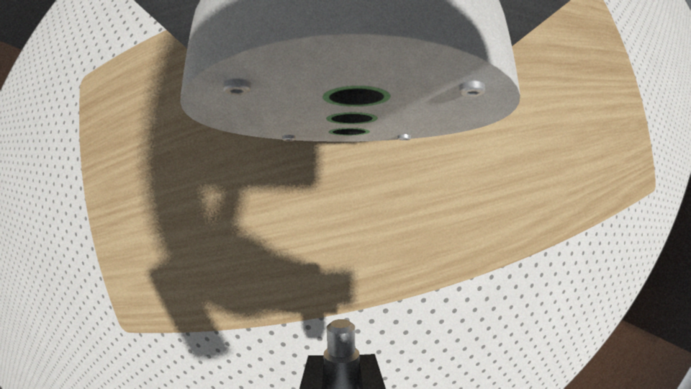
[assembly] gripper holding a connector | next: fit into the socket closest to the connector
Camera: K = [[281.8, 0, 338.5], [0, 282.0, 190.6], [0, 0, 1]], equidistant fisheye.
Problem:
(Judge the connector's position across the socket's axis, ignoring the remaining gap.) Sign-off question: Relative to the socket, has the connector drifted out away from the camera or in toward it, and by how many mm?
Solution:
Out away from the camera, 4.1 mm

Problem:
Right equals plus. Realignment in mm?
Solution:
3.4 mm

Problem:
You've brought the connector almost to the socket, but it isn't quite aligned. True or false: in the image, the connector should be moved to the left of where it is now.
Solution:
False

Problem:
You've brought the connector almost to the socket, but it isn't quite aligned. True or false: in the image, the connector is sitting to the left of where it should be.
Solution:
True
